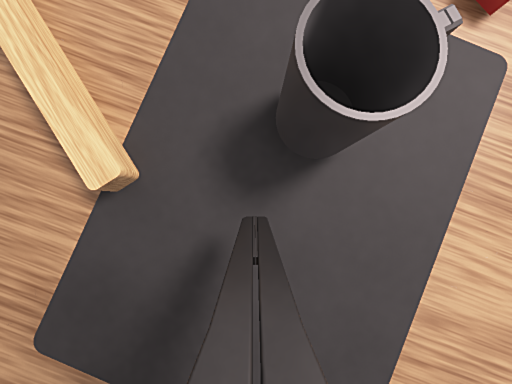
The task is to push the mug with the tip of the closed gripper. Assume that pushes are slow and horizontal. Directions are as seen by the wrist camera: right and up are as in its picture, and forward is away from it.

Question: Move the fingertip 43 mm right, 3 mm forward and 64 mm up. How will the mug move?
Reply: It slides along with almost no turn.

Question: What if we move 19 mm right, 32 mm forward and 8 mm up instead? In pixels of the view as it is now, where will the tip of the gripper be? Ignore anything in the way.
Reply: (279, 203)

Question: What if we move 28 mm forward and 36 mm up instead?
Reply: (255, 167)

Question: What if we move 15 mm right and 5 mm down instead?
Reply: (280, 228)

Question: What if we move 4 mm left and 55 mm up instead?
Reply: (248, 129)
